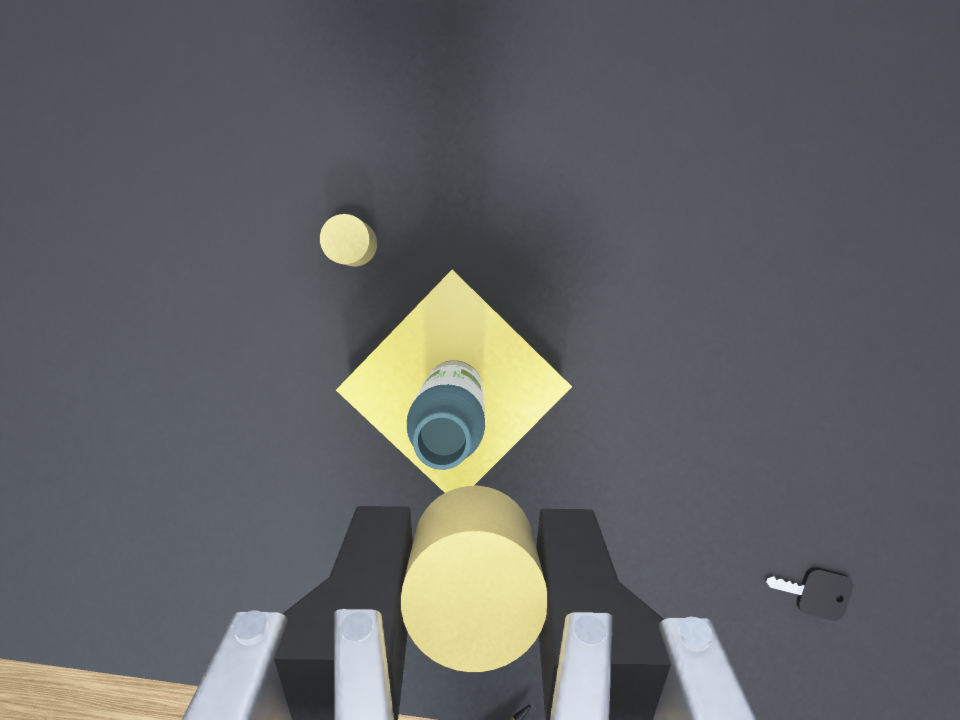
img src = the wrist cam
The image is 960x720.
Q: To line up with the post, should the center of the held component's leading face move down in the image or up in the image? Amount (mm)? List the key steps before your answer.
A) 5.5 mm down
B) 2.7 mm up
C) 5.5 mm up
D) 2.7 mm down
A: Leading end at x=473, y=542, post at x=441, y=441
Gap along the axis ≈ 64.2 mm
Pushed straight on, it lands at x=474, y=459
Its miss has a component of 18.5 px down in the image
Scale that way ≈ 3.35 px/mm
Offset = 18.5 / 3.35 = 5.5 mm
=> C

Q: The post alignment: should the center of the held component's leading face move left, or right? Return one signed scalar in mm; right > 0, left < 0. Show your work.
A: Leading end at x=473, y=542, post at x=441, y=441
Gap along the axis ≈ 64.2 mm
Pushed straight on, it lands at x=474, y=459
Its miss has a component of 32.4 px right
Scale that way ≈ 3.42 px/mm
Offset = 32.4 / 3.42 = 9.5 mm
=> -9.5

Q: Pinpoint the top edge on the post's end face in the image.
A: x=441, y=412

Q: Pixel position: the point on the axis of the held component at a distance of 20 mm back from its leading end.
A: x=474, y=588

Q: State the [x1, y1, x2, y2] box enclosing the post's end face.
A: [412, 412, 471, 470]

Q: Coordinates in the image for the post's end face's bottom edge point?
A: x=442, y=470

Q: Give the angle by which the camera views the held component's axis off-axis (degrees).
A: 21°

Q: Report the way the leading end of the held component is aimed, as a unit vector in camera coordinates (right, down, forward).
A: [-0.01, -0.10, 1.00]

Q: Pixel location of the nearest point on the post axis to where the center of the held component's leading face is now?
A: x=424, y=515

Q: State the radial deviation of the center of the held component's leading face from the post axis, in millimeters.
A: 11.0 mm
